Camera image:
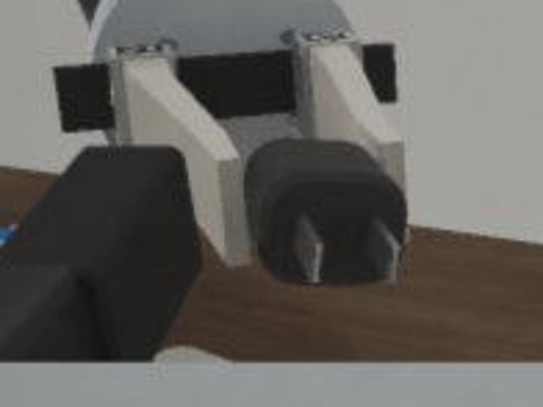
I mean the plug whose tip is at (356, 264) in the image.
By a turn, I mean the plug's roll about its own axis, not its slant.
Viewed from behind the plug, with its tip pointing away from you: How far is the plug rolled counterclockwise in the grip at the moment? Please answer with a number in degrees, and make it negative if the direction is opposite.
9

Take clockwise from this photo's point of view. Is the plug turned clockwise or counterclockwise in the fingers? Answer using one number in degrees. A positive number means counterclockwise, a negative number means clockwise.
-9

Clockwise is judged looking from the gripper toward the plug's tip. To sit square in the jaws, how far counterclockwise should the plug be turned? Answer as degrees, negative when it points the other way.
-9

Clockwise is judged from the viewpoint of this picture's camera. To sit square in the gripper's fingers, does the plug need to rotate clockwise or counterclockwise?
Counterclockwise
